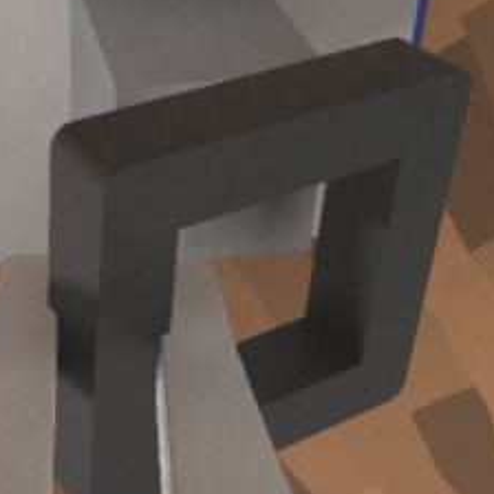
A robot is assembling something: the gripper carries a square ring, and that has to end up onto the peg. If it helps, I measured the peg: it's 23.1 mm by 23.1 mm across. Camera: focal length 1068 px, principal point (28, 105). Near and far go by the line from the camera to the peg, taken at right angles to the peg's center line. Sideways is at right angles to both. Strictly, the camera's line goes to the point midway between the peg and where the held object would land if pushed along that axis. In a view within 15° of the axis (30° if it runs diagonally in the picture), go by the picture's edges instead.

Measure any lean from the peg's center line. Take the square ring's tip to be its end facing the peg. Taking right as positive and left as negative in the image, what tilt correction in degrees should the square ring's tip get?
20°
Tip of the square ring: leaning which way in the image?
Left
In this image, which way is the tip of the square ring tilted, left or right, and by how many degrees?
Left, 20 degrees
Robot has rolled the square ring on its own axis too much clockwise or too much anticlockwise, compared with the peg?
clockwise
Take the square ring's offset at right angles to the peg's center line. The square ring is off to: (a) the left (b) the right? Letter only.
a
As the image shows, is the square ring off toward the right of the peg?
No
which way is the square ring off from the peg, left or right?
left
